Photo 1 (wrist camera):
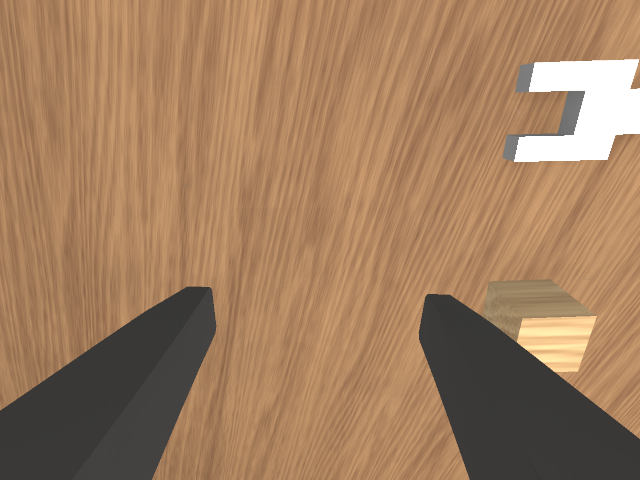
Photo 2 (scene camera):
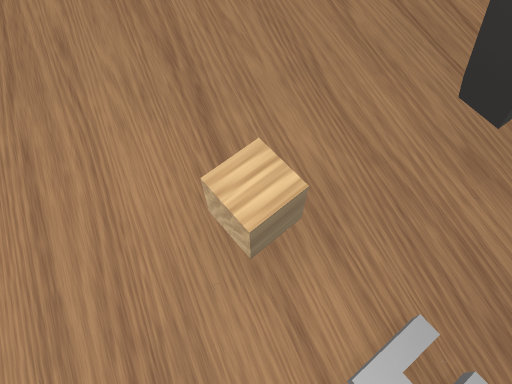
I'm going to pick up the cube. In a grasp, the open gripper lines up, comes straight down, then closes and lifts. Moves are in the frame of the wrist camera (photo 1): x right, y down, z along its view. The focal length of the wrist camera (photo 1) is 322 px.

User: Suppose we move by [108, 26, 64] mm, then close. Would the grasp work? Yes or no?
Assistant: Yes

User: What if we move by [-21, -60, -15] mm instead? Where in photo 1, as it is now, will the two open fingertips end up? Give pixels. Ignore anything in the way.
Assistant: [118, 98] and [361, 106]

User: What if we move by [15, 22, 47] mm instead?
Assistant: [279, 334] and [421, 339]
